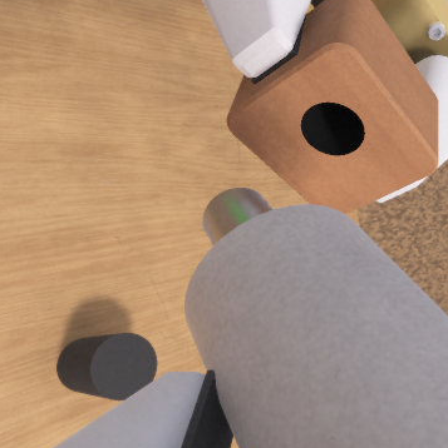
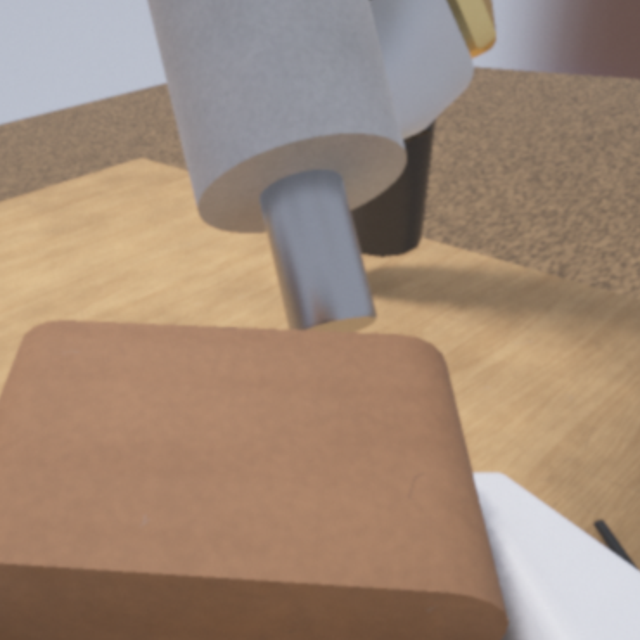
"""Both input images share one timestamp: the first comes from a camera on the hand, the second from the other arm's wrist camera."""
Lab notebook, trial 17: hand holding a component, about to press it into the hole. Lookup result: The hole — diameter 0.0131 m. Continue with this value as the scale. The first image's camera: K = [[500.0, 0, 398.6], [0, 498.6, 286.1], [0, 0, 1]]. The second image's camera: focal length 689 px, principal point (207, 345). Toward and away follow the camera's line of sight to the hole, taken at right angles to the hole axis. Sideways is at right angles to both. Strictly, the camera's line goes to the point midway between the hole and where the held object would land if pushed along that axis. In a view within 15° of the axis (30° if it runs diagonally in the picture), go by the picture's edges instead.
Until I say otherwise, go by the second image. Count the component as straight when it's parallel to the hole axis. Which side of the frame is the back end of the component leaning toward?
Left

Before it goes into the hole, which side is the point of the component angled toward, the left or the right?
It's angled toward the right.

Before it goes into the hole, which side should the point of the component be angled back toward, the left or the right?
It should be angled back toward the left.

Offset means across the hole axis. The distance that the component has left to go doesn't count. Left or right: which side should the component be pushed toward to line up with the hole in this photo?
left

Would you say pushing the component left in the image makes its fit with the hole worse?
No

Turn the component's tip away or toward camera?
toward

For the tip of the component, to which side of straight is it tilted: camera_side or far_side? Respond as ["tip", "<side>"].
["tip", "far_side"]

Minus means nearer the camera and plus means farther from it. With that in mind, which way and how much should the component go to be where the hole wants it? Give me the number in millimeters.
-11 mm

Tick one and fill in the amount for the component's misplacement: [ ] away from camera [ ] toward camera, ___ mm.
Away from camera, 11 mm

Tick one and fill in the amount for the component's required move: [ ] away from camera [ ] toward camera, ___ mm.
Toward camera, 11 mm
